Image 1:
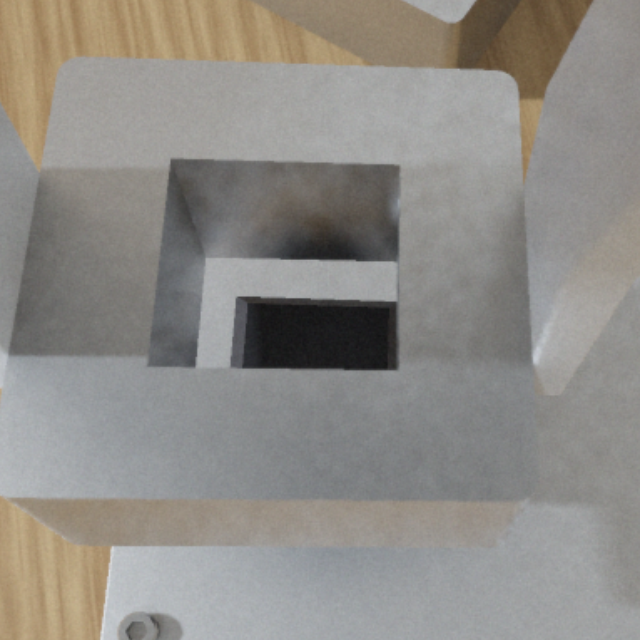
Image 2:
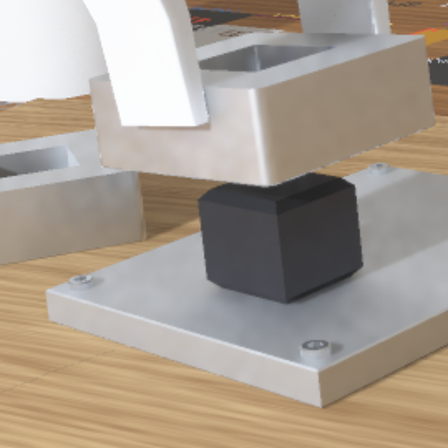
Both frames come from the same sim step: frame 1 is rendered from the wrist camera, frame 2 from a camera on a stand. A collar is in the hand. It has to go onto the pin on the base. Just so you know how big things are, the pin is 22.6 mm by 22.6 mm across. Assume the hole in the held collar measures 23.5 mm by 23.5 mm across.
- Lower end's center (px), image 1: (297, 345)
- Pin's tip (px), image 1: (315, 370)
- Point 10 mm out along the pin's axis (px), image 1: (308, 336)
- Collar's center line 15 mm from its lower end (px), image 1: (283, 277)
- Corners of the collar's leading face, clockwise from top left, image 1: (112, 168), (496, 178), (511, 548), (58, 546)
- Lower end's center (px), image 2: (266, 145)
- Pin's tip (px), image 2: (275, 182)
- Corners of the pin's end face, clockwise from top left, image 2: (210, 188), (274, 165), (340, 177), (275, 201)
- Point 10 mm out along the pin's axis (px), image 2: (269, 135)
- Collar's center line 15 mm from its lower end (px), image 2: (256, 72)
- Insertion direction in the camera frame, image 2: [0.12, 0.98, 0.15]
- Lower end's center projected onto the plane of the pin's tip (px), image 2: (271, 184)
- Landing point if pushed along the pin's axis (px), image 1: (304, 372)

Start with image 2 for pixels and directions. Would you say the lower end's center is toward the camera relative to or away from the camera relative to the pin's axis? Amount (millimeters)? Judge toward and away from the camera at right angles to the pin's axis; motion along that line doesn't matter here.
Toward, 1.1 mm

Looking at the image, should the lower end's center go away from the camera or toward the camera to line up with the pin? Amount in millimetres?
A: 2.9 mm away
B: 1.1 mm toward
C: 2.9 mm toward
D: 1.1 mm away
D

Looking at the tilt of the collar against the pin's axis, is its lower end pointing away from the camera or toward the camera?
Toward

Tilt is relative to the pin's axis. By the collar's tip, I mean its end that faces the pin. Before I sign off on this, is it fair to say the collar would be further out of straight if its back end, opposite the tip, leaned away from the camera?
Yes

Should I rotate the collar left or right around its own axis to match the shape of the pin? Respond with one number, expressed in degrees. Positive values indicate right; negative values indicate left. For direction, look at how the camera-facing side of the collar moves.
-1

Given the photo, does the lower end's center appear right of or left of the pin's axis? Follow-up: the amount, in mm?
Left, 0.8 mm

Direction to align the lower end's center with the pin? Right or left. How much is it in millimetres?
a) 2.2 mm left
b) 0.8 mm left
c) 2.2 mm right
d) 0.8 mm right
d

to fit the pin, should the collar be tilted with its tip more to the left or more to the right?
left

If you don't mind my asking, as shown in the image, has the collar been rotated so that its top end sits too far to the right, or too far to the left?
Its top end sits 2° too far to the left.
